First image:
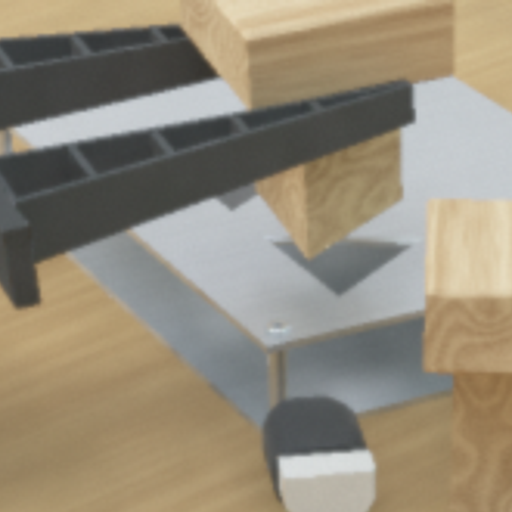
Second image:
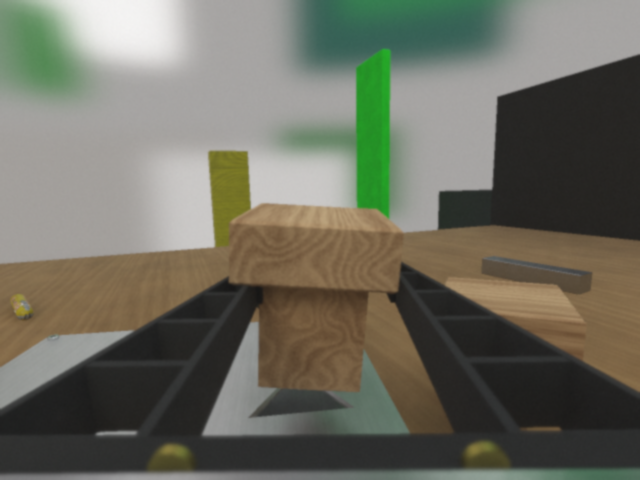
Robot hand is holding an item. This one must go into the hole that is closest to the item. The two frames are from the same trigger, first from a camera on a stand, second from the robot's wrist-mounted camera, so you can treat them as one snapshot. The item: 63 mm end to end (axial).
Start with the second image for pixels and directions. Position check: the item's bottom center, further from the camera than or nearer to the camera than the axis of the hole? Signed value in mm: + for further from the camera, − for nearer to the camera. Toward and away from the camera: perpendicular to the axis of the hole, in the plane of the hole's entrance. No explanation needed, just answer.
-7
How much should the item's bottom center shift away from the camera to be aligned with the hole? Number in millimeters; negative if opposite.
7
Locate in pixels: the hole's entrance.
(300, 395)
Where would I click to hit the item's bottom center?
(310, 374)
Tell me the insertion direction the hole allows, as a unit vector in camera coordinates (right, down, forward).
[0.02, 0.99, 0.17]
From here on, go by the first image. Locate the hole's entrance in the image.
(341, 256)
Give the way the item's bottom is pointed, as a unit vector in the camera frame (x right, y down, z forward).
[0.01, 0.76, 0.65]
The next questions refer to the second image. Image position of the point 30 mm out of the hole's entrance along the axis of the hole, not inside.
(297, 326)
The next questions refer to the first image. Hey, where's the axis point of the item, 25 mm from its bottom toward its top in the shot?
(318, 126)
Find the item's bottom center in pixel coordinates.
(322, 219)
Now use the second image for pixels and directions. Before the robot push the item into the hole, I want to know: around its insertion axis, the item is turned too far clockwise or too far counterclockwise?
Too far clockwise
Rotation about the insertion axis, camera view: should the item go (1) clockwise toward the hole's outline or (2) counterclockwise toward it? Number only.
2
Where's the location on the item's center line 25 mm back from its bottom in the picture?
(313, 314)
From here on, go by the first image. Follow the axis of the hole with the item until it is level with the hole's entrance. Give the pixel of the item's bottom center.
(323, 267)
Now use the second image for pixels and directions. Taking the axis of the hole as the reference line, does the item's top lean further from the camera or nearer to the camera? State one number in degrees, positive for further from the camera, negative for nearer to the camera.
-4
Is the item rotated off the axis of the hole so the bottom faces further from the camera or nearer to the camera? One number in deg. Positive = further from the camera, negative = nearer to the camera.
4
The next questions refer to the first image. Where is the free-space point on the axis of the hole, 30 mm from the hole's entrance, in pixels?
(340, 142)
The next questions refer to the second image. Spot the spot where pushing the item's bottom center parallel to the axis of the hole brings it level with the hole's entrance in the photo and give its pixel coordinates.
(310, 404)
